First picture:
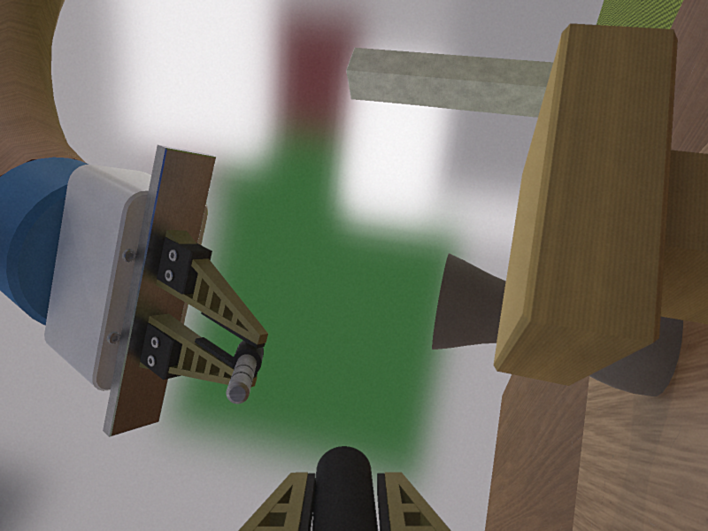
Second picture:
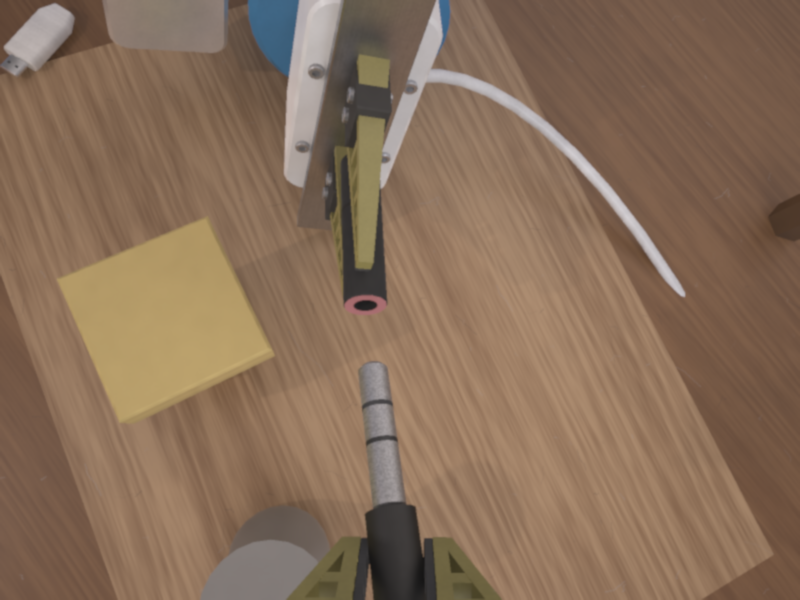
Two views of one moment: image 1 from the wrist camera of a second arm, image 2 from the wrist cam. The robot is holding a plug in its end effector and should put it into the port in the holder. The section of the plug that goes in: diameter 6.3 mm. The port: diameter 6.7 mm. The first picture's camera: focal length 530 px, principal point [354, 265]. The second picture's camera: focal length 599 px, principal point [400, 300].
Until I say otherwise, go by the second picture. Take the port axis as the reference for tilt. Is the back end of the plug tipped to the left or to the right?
right
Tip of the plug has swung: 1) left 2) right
1
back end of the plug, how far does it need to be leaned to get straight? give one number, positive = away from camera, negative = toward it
+4°
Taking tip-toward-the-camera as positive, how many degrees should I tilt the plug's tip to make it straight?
4 degrees
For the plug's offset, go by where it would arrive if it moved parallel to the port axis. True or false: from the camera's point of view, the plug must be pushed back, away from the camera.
True
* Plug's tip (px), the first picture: [237, 394]
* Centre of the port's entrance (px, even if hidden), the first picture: [343, 470]
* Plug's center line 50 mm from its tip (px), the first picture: [251, 347]
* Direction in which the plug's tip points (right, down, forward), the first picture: [0.11, 0.11, -0.99]
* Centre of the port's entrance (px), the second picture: [365, 305]
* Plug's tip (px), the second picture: [372, 365]
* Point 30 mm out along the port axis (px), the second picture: [369, 409]
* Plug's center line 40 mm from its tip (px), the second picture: [397, 569]
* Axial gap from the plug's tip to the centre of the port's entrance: 30.0 mm
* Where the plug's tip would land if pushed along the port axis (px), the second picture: [367, 246]
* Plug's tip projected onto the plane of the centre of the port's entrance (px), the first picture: [212, 448]
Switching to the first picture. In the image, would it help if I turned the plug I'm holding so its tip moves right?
No
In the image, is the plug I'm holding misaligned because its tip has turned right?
Yes
